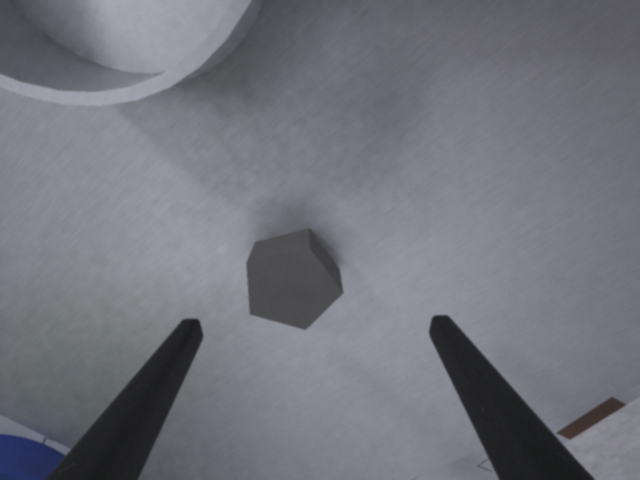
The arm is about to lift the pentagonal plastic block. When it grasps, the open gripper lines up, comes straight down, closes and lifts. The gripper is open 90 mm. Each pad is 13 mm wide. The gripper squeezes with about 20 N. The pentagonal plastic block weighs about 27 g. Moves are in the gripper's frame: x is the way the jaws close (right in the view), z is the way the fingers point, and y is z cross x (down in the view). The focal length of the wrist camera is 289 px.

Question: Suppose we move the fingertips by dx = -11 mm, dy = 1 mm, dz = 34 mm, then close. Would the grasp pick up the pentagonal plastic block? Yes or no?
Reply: Yes

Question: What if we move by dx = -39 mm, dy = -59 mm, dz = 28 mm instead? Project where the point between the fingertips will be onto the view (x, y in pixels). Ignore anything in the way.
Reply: (214, 160)

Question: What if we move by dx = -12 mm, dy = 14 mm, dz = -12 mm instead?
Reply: (285, 378)
